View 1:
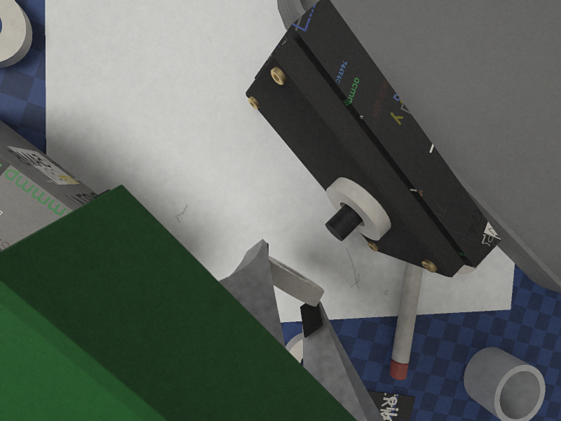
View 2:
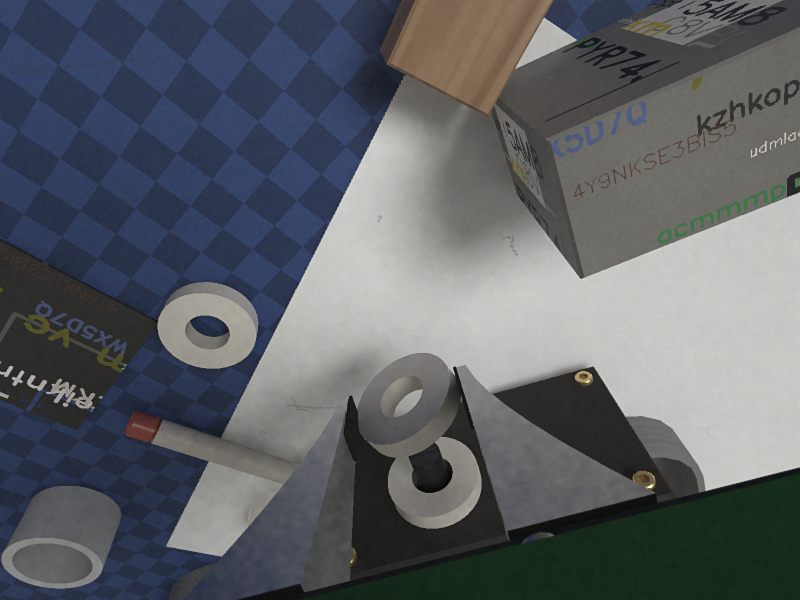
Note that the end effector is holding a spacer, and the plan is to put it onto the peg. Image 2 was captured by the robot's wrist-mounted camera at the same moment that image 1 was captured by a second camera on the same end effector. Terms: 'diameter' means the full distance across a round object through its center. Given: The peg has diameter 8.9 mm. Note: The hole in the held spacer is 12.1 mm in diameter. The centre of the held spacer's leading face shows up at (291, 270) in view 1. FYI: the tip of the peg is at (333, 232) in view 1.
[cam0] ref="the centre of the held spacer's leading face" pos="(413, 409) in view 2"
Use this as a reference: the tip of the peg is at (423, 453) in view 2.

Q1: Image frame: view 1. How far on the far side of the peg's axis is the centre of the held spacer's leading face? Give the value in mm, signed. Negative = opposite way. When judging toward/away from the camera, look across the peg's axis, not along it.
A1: -4

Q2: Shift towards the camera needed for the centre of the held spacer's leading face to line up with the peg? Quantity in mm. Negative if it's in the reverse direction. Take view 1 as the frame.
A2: -4

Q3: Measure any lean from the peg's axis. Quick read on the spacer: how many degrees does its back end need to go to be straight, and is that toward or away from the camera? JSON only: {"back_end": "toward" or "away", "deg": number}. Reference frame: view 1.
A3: {"back_end": "toward", "deg": 6}

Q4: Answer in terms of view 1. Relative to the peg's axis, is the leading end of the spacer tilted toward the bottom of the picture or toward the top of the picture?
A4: up

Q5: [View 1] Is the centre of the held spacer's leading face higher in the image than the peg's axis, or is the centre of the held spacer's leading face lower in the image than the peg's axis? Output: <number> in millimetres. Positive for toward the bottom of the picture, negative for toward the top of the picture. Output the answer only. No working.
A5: -1

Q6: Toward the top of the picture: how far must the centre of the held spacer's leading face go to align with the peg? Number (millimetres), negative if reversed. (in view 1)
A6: -1

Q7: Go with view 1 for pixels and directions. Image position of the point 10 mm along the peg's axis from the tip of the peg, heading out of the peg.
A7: (314, 251)

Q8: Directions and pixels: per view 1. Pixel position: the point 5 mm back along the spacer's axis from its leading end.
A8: (284, 283)

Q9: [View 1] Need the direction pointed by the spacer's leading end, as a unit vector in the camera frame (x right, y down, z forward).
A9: [0.50, -0.86, 0.05]

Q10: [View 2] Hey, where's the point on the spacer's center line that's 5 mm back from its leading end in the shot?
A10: (403, 398)

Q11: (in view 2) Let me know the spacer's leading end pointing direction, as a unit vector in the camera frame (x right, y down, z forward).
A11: [0.54, 0.67, 0.51]

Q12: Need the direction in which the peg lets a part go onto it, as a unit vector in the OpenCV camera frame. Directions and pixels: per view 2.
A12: [0.27, 0.78, 0.56]

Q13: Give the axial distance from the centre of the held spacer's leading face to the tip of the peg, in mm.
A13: 21

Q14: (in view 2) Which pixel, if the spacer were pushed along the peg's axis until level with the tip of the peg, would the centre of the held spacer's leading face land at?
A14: (433, 461)

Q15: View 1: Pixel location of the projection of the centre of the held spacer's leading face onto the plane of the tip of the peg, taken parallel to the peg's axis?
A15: (333, 229)

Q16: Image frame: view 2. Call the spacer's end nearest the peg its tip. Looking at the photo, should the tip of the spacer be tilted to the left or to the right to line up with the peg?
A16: To the left.
